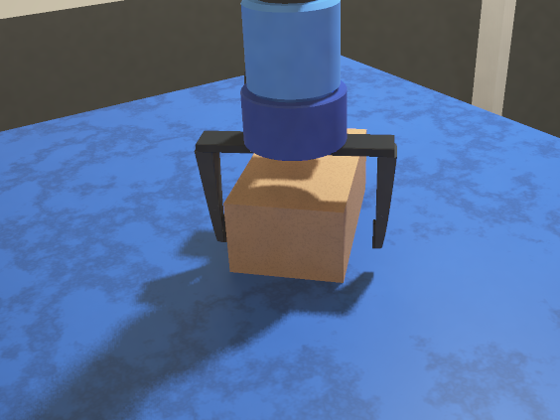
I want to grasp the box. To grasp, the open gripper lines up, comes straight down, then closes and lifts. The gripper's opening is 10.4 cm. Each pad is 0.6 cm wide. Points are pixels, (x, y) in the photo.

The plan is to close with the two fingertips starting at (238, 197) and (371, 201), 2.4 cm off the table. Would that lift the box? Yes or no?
Yes
